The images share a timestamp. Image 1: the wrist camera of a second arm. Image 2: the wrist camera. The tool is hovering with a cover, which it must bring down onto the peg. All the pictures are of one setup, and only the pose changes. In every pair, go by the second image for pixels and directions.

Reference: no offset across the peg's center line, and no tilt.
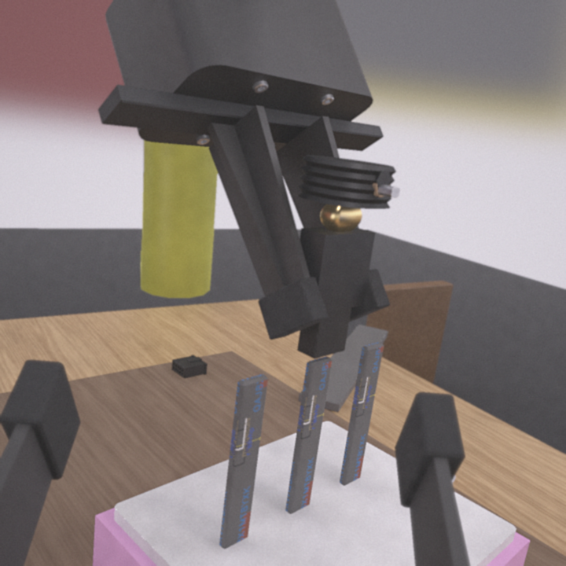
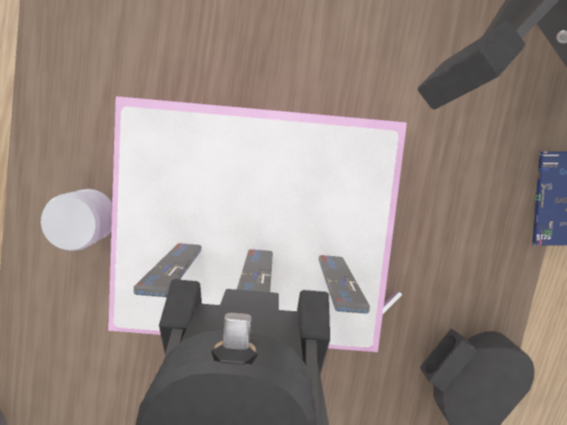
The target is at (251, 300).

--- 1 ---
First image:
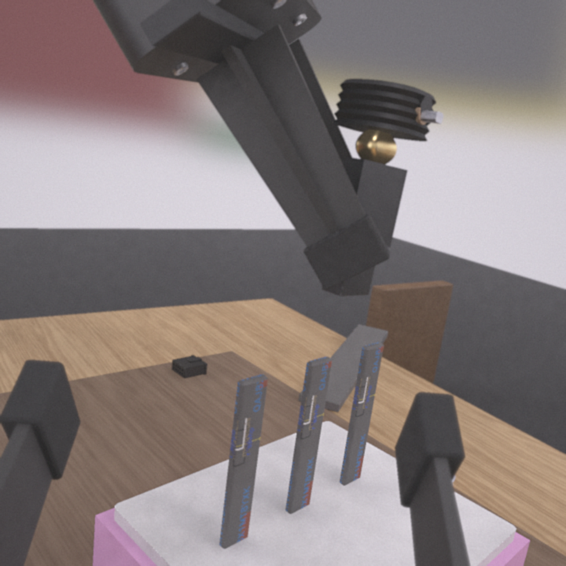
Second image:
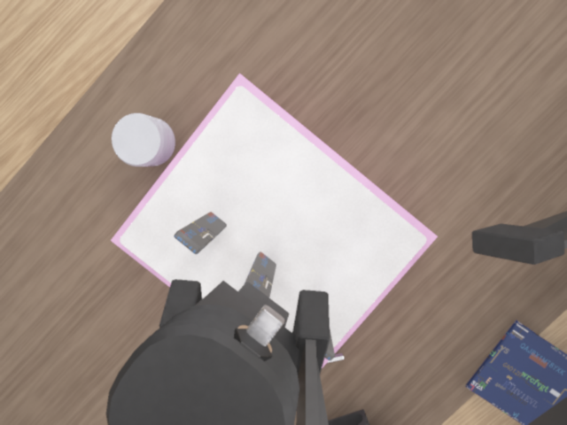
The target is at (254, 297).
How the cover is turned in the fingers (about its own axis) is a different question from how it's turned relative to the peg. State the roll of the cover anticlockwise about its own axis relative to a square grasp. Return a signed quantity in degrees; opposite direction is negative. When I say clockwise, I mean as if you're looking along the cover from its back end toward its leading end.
-31
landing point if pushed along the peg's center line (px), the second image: (266, 283)

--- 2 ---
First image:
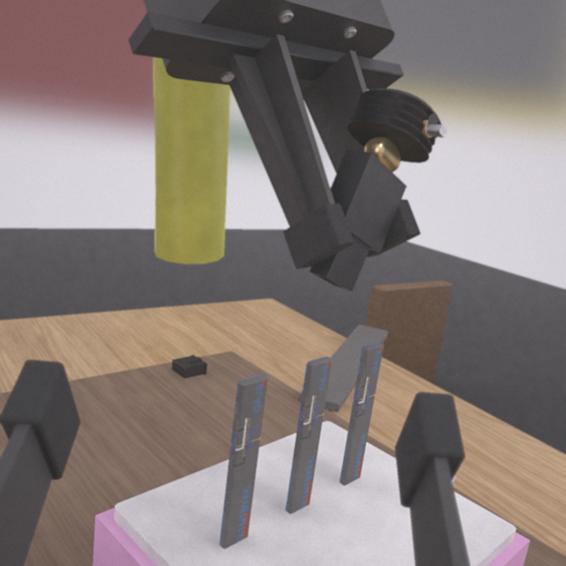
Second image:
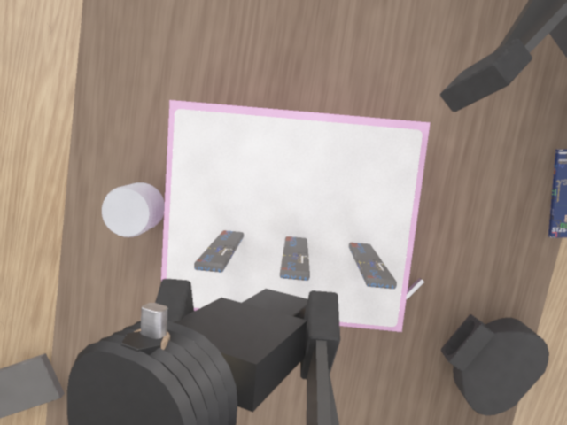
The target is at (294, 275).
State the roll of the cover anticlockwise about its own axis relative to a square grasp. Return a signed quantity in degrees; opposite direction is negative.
0
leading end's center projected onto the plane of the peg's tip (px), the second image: (289, 279)

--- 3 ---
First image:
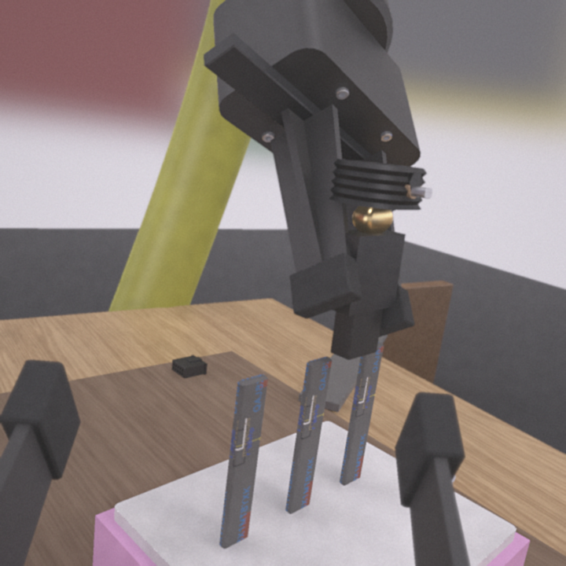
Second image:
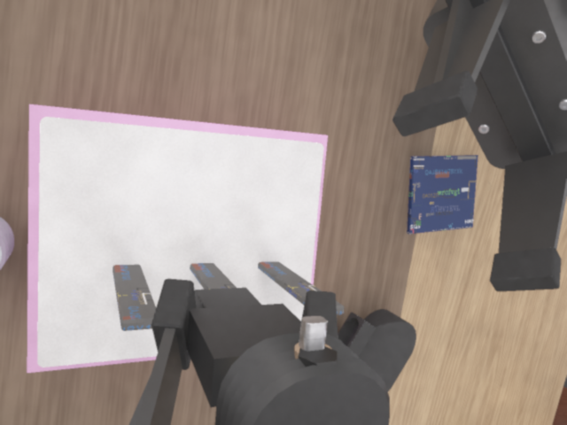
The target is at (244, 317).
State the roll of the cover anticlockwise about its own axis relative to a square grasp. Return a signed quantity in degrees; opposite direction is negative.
-1
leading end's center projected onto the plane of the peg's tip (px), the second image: (217, 297)
